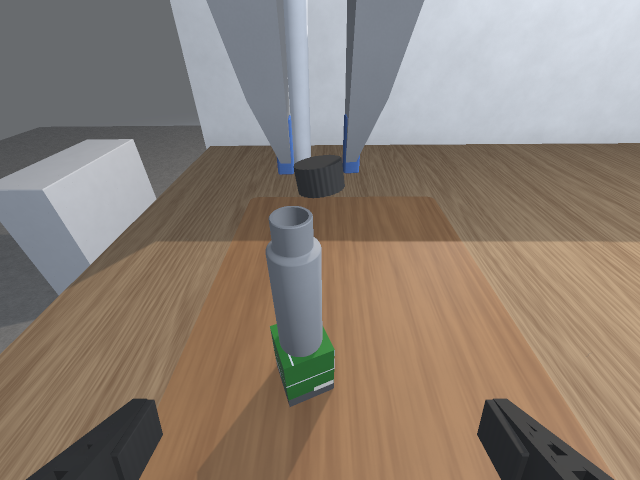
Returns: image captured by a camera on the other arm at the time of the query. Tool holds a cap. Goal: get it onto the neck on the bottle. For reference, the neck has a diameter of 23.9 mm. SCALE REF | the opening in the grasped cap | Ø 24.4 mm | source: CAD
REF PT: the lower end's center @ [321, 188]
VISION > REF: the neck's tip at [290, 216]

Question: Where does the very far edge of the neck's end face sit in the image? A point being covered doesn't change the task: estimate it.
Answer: [291, 205]
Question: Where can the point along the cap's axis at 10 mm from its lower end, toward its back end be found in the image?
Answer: [319, 173]
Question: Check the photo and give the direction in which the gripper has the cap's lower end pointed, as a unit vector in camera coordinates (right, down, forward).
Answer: [0.15, 0.85, 0.50]
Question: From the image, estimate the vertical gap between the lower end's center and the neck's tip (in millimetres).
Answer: 2.7
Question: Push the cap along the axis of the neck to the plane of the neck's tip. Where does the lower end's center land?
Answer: [321, 192]
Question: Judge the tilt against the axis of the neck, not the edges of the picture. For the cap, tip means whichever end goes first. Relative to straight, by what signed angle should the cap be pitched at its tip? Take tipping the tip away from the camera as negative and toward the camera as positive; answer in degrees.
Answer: -6°
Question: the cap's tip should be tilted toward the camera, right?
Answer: no
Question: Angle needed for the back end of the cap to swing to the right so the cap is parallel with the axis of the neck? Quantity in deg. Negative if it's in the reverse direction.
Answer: 8
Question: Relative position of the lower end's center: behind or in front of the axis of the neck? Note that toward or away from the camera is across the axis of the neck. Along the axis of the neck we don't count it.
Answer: behind
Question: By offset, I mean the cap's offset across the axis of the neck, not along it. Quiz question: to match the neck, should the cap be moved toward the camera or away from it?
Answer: Toward it
